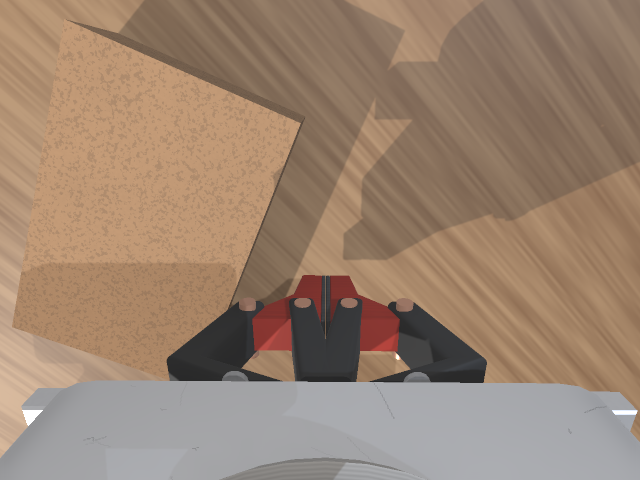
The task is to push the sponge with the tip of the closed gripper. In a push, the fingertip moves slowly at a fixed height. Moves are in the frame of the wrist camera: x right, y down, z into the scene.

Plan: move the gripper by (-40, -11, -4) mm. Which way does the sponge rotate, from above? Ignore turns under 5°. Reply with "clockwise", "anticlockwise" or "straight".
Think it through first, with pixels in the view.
The push goes from (325, 288) to (201, 256).
In the view, it goes mostly left.
The center of mass is at (159, 221).
The push's line passes below the center of mass.
Pushing left, below the center of mass, turns it clockwise.
Answer: clockwise

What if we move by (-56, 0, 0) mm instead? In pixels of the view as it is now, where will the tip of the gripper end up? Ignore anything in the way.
(157, 288)

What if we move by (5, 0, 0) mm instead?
(340, 288)

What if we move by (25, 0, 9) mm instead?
(396, 285)

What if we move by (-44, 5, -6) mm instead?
(187, 307)
